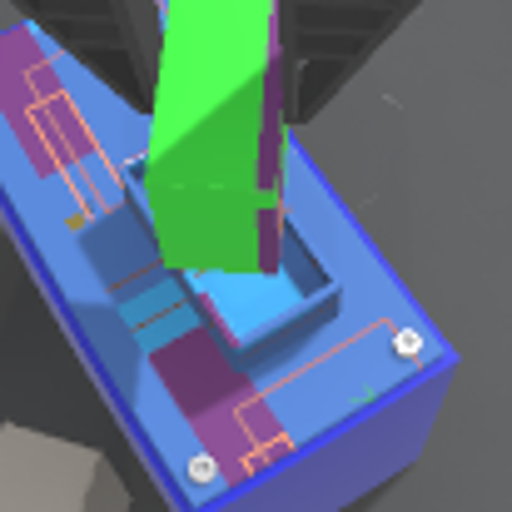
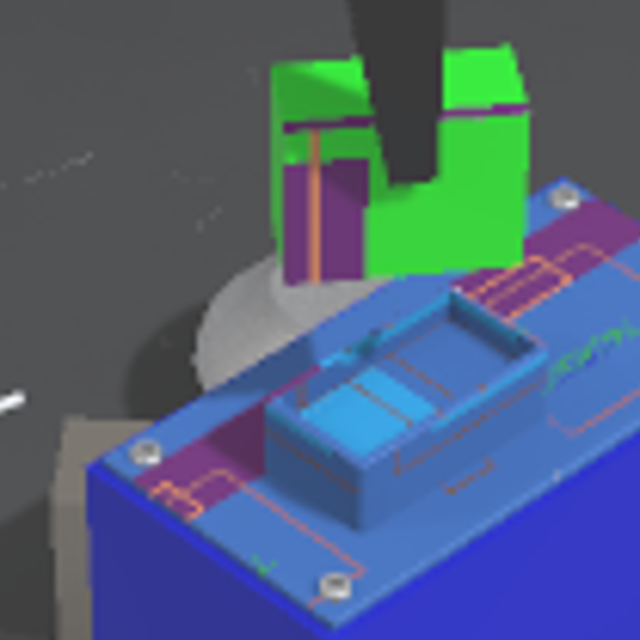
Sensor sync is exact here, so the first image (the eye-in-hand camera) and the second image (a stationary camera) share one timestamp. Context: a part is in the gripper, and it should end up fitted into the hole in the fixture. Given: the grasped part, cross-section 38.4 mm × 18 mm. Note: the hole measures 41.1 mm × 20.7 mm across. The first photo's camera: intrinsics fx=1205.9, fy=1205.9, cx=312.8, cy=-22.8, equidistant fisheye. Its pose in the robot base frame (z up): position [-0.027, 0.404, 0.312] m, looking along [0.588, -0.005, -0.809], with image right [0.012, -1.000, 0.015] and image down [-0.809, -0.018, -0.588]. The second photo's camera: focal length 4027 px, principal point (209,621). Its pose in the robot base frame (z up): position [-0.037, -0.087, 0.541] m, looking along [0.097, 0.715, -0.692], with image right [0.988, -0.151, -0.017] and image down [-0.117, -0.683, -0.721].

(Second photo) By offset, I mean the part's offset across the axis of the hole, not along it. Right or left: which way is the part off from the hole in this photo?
It's off to the left.
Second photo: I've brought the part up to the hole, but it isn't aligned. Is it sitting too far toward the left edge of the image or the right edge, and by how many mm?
The left edge, 2.3 mm
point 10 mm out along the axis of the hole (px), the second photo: (408,326)
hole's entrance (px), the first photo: (226,224)
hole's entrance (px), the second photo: (407,372)
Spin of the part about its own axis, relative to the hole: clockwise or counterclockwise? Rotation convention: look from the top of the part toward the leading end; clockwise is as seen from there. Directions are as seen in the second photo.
clockwise
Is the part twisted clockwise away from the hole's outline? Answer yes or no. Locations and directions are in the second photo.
Yes
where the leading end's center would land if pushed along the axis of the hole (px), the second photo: (393,383)
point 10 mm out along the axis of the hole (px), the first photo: (223,201)
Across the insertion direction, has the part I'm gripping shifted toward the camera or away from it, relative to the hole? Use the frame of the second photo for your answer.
It has shifted toward the camera.
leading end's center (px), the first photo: (231,164)
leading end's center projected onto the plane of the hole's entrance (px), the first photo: (238,238)
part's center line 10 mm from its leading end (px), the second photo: (397,193)
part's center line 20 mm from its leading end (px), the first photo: (225,104)
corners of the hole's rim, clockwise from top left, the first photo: (126,167), (217,118), (333,282), (237,339)
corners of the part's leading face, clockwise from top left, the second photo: (271,217), (504,198), (523,266), (285,286)
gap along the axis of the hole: 30.3 mm
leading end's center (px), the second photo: (396,241)
